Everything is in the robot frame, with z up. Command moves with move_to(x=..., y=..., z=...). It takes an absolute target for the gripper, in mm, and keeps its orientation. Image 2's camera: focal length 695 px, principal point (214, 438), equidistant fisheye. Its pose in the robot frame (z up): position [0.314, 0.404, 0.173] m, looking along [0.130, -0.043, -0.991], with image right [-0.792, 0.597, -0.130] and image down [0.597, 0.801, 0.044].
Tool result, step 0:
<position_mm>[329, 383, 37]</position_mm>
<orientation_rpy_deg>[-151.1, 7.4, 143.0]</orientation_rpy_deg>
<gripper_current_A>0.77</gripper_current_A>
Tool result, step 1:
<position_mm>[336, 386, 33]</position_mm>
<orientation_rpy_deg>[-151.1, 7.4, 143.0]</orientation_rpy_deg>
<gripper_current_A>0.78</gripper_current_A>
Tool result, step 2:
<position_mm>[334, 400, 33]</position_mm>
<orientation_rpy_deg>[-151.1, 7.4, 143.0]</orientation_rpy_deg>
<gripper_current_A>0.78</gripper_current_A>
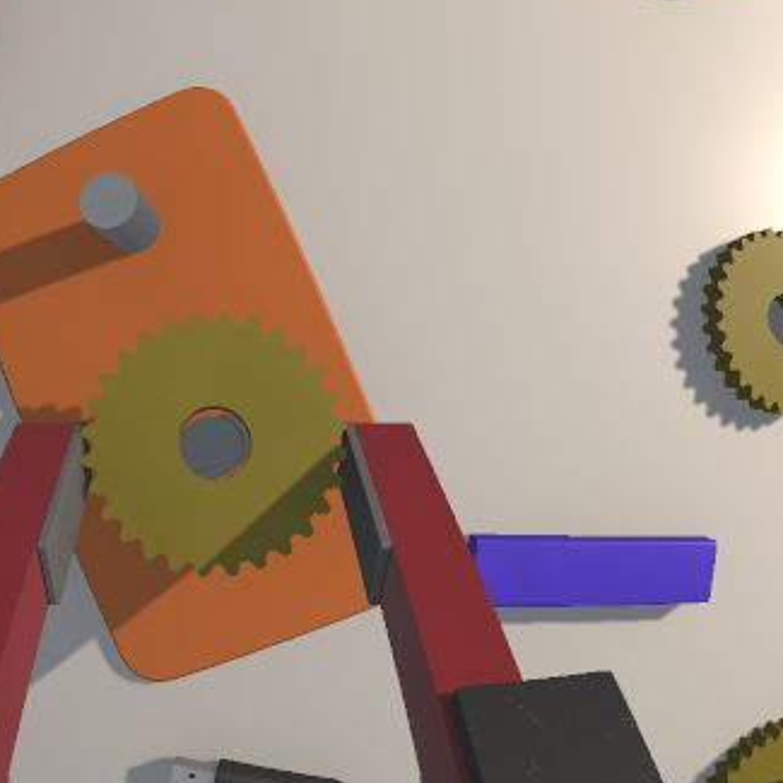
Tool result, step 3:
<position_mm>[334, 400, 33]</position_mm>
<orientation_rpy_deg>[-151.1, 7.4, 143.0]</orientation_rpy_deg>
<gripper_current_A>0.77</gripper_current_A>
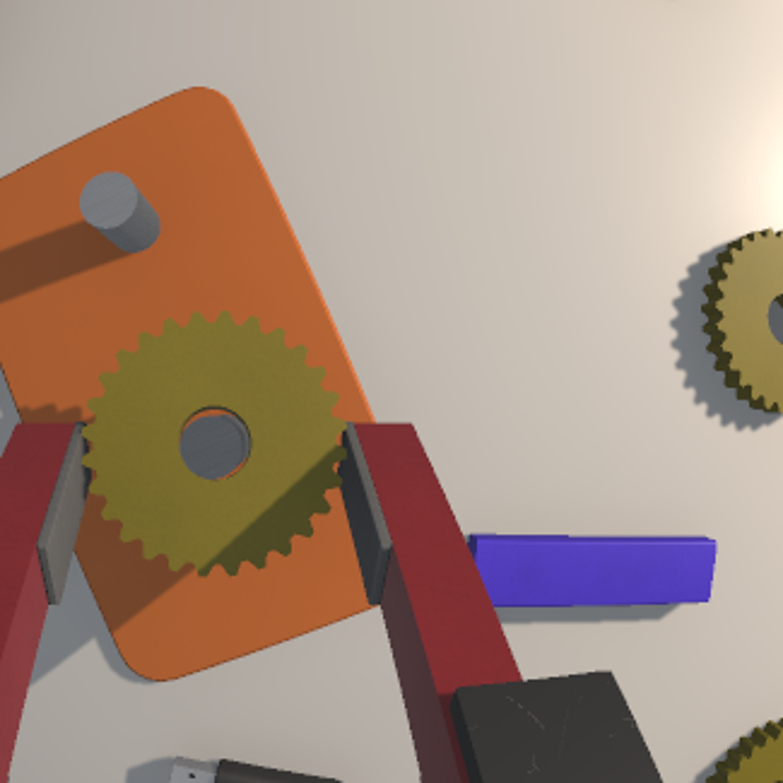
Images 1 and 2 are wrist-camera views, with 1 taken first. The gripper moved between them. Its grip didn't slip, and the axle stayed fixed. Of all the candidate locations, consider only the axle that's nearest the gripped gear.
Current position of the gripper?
[334, 400, 33]

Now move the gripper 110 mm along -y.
move_to(x=334, y=290, z=33)
